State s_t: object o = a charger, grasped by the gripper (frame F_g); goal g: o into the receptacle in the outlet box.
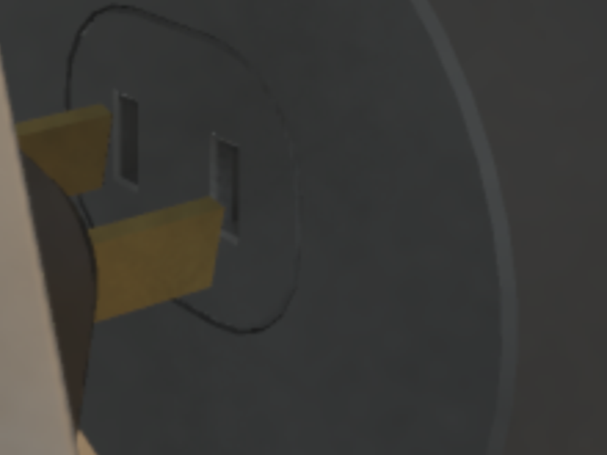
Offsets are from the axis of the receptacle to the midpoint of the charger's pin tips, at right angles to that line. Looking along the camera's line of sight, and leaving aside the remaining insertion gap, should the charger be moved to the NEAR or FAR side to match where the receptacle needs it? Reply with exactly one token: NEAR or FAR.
FAR
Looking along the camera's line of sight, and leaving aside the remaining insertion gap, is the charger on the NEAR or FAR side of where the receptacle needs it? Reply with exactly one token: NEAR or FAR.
NEAR
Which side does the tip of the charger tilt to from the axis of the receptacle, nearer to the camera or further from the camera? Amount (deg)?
nearer, 1°
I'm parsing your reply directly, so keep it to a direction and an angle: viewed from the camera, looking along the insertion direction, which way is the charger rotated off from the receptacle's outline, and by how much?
clockwise 13°
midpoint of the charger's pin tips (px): (157, 190)
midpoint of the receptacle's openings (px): (172, 163)
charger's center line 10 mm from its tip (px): (39, 222)
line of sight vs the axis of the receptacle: 54°
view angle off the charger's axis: 56°
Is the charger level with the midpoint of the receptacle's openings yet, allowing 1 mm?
no
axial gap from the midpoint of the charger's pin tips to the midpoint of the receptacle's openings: 13 mm
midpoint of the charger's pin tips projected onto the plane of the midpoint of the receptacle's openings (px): (298, 152)
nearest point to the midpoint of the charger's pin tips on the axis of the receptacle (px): (40, 198)
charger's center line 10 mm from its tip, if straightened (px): (40, 222)
